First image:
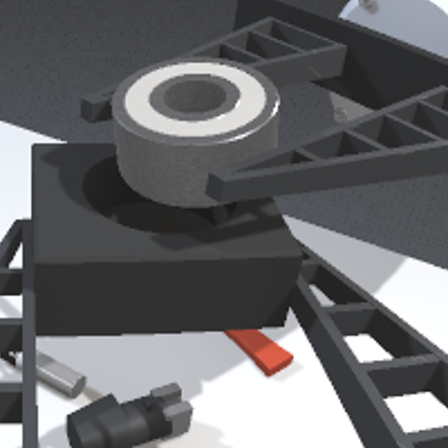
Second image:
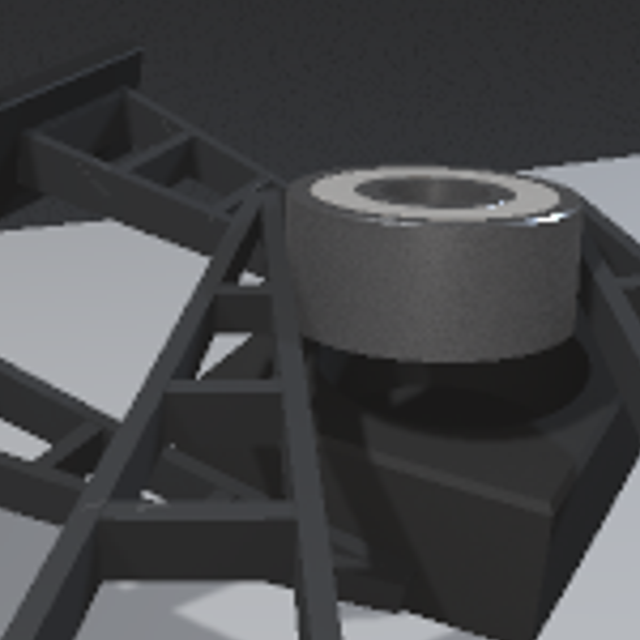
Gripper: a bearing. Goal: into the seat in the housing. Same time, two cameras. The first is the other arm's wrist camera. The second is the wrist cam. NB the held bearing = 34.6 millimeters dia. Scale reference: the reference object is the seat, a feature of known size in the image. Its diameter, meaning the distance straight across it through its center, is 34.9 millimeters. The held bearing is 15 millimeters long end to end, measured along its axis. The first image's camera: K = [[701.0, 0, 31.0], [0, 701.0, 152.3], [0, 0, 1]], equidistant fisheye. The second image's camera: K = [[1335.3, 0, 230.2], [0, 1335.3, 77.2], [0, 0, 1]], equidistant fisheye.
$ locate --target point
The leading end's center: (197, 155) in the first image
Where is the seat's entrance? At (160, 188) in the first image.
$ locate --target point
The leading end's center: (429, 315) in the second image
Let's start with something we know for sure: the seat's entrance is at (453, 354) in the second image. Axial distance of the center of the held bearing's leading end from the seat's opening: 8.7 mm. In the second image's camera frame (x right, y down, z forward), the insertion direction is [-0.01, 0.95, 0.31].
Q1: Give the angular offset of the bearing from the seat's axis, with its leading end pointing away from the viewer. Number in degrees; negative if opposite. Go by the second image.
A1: -11
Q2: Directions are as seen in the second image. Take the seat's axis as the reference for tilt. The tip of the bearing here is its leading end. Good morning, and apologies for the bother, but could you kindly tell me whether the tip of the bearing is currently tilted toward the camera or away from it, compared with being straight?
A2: Toward
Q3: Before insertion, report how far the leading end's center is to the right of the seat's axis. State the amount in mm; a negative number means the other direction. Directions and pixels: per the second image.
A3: -3.3
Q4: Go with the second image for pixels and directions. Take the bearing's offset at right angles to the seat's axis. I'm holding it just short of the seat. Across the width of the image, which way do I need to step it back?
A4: To the right.
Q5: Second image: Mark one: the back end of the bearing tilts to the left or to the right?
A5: left
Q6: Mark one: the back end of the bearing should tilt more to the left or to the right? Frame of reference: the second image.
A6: right
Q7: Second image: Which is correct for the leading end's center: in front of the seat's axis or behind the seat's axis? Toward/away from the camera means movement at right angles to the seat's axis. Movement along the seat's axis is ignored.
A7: In front
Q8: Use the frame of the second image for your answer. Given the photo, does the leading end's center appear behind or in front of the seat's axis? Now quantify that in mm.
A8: 6.4 mm in front
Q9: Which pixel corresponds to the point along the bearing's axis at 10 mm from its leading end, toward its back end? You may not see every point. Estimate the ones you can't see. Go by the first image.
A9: (195, 116)
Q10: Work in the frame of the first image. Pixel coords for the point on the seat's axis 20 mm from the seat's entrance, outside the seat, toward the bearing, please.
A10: (168, 106)
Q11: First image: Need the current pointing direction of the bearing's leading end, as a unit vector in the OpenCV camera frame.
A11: [0.16, 0.81, 0.56]
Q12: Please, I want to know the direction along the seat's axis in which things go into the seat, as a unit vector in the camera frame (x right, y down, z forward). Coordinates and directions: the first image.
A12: [0.00, 0.88, 0.48]
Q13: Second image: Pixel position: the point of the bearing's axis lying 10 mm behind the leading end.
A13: (433, 233)
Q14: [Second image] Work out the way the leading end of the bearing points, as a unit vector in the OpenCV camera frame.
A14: [-0.02, 0.99, 0.12]
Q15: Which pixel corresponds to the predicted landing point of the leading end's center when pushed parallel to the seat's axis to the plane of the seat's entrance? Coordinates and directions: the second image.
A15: (423, 377)
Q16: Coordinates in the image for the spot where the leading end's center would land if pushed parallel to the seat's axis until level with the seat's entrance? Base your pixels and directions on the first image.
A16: (192, 190)
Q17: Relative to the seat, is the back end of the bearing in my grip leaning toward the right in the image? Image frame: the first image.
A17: No
